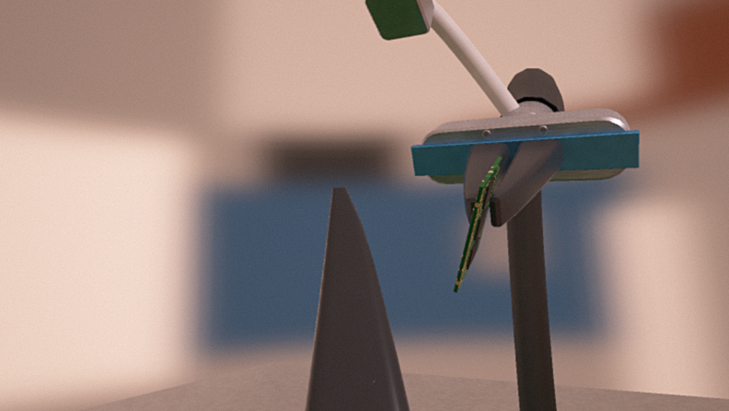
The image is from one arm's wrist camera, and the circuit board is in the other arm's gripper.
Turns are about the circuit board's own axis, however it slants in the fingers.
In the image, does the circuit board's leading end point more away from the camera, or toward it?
toward

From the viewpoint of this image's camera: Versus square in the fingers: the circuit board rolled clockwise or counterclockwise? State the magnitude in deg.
clockwise, 18°

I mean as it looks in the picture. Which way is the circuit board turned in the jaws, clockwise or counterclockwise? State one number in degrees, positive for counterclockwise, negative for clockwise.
-18
